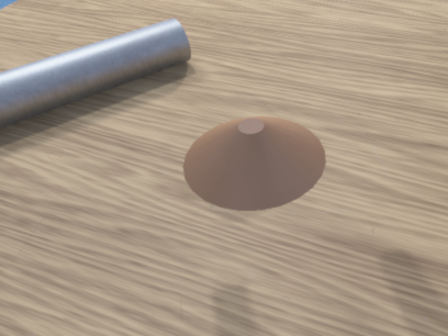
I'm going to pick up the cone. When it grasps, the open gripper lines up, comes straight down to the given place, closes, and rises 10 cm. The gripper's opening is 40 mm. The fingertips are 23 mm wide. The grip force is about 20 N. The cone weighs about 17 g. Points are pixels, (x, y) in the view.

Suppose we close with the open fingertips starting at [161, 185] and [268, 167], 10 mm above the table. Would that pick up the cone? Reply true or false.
false
